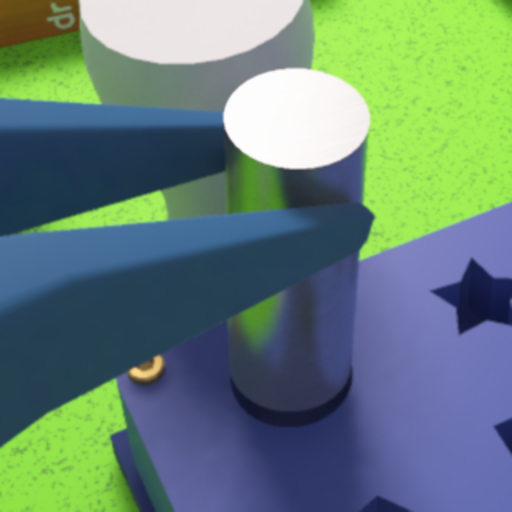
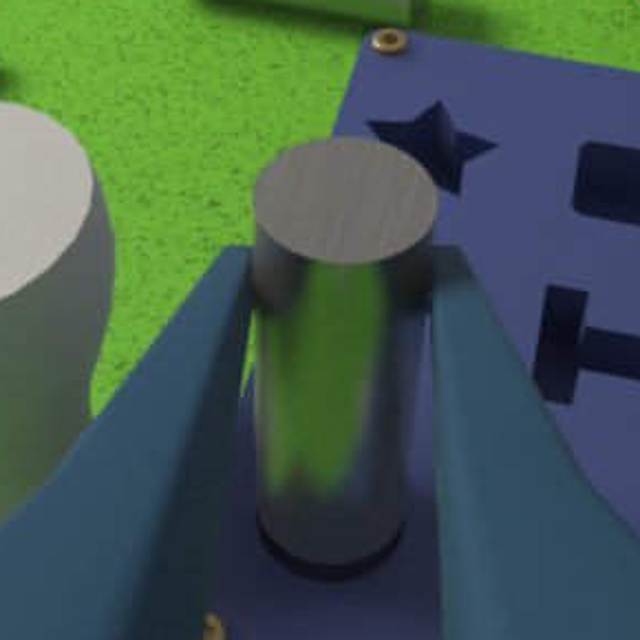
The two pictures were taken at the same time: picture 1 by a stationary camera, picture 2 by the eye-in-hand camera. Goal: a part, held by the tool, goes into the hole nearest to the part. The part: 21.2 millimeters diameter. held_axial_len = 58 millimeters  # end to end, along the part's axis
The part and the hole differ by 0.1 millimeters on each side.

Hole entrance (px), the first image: (291, 375)
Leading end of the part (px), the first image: (290, 361)
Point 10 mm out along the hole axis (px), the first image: (289, 341)
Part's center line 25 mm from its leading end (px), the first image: (293, 265)
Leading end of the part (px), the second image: (331, 497)
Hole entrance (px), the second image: (331, 512)
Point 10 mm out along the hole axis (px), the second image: (333, 475)
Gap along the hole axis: 4.2 mm
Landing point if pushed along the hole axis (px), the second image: (330, 513)
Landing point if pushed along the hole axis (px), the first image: (291, 375)
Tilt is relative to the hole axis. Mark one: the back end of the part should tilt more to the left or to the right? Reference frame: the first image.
left
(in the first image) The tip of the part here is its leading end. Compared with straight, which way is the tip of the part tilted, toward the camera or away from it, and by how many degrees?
Toward the camera, 2°
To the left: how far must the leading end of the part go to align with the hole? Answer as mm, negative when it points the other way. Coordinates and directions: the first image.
-0.1
